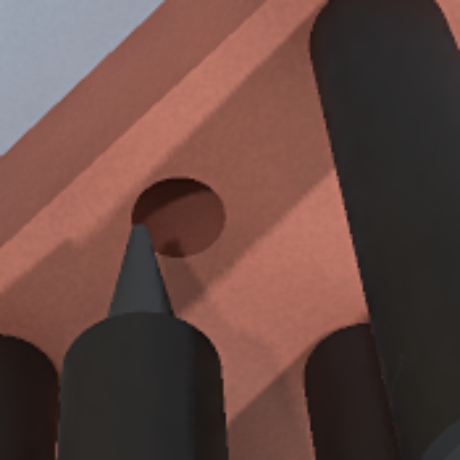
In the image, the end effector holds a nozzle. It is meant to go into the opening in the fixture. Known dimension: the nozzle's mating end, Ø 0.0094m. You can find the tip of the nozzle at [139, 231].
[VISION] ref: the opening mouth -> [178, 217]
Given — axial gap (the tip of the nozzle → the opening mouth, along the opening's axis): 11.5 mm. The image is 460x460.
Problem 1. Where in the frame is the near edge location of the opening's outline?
[177, 177]
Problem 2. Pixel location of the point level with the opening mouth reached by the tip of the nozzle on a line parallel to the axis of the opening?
[138, 177]
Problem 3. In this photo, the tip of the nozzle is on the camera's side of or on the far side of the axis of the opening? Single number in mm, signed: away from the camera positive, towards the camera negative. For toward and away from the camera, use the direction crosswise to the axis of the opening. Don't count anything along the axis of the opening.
-5.8
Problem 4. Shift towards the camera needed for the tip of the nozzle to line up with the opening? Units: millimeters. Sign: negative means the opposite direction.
-5.8
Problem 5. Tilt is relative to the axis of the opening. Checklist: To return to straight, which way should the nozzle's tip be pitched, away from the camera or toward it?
The tip should be pitched 5° away from the camera.
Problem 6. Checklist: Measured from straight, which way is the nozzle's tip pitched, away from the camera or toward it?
The tip is pitched 5° toward the camera.
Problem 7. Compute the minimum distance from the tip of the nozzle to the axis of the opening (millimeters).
7.3 mm
